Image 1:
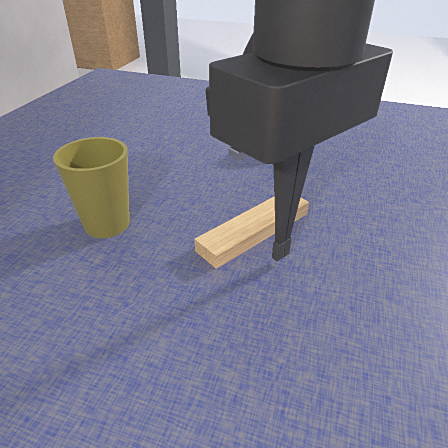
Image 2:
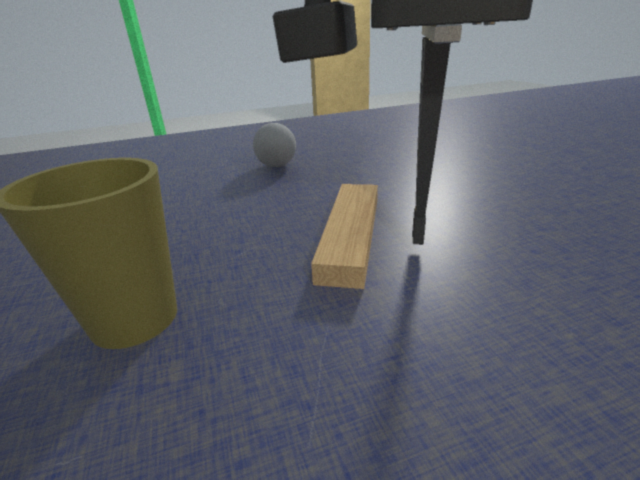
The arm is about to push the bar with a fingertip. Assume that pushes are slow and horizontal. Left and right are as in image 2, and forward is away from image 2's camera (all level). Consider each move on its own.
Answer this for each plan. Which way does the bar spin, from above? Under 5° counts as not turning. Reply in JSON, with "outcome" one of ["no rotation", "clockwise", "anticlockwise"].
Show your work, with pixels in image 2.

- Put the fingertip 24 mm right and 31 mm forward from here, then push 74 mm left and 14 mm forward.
Center of mass: [350, 226]
Path: [441, 216] to [338, 212]
Looking along the push, its line passes 21 mm right of the center of mass.
Pushing on the right turns it counterclockwise.
Answer: {"outcome": "anticlockwise"}

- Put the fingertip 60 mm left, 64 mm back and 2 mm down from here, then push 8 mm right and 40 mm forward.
Center of mass: [350, 226]
Path: [330, 306] to [341, 264]
The line of the push goes through the center of mass.
That leaves almost no lever to turn it.
Answer: {"outcome": "no rotation"}

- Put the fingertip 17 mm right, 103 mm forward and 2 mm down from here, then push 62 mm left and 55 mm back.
Center of mass: [350, 226]
Path: [411, 184] to [346, 213]
Looking along the push, its line passes 20 mm right of the center of mass.
Pushing on the right turns it counterclockwise.
Answer: {"outcome": "anticlockwise"}

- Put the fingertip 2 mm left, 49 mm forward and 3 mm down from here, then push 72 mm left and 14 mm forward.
Center of mass: [350, 226]
Path: [400, 211] to [308, 207]
Looking along the push, its line passes 34 mm right of the center of mass.
Pushing on the right turns it counterclockwise.
Answer: {"outcome": "anticlockwise"}

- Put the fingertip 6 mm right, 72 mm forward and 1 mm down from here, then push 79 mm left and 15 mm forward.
Center of mass: [350, 226]
Path: [404, 196] to [310, 194]
Looking along the push, its line passes 58 mm right of the center of mass.
Pushing on the right turns it counterclockwise.
Answer: {"outcome": "anticlockwise"}

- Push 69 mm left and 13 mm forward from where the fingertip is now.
Center of mass: [350, 226]
Path: [417, 238] to [314, 233]
Looking along the push, its line passes 14 mm left of the center of mass.
Pushing on the left turns it clockwise.
Answer: {"outcome": "clockwise"}

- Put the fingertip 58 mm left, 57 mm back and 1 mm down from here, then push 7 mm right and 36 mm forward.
Center of mass: [350, 226]
Path: [332, 297] to [342, 261]
The line of the push goes through the center of mass.
That leaves almost no lever to turn it.
Answer: {"outcome": "no rotation"}

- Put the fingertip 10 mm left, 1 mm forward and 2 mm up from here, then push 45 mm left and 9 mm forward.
Center of mass: [350, 226]
Path: [402, 235] to [334, 232]
Looking along the push, its line passes 15 mm left of the center of mass.
Pushing on the left turns it clockwise.
Answer: {"outcome": "clockwise"}
